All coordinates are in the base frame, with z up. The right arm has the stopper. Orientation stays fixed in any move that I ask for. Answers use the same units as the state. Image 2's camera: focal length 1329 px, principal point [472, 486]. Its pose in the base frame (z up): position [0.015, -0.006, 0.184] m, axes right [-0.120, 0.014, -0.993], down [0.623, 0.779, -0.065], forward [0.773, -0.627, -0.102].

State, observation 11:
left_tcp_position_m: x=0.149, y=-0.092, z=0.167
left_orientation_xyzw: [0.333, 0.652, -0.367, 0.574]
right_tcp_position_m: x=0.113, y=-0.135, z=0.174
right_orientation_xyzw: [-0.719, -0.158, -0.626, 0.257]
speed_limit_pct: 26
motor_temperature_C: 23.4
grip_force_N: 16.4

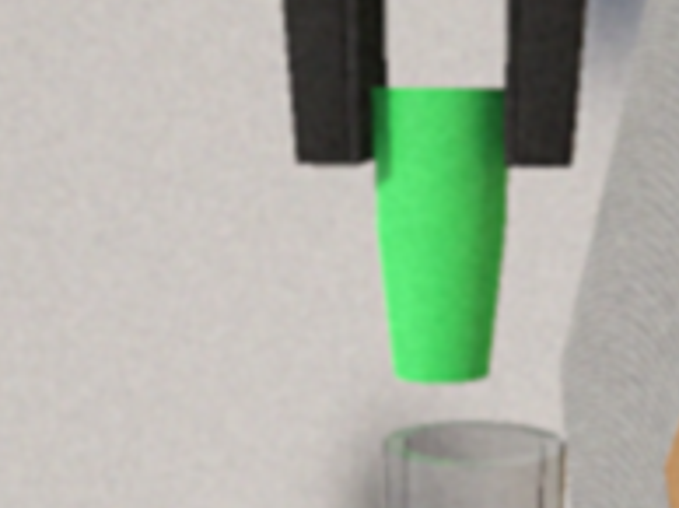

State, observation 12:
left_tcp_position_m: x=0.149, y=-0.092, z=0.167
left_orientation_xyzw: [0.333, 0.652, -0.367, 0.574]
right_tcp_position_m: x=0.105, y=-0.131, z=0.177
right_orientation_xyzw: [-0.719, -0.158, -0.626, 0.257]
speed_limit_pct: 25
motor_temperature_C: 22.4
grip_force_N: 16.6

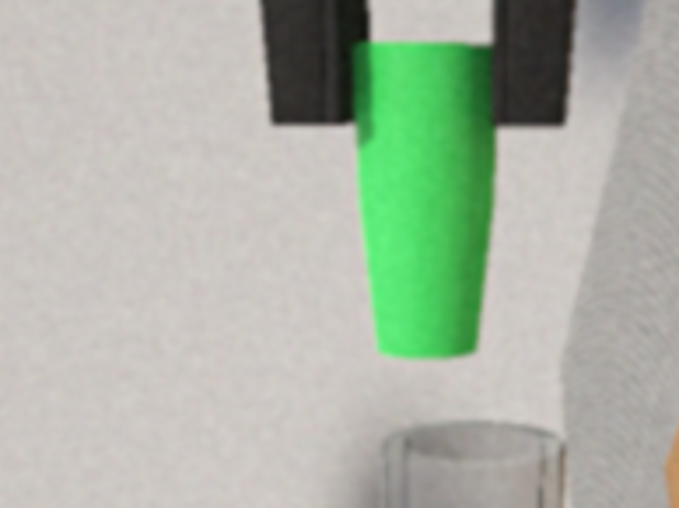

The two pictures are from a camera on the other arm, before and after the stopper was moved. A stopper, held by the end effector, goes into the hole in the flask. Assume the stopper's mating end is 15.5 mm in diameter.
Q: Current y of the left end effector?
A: -0.092

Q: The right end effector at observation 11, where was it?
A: x=0.113, y=-0.135, z=0.174
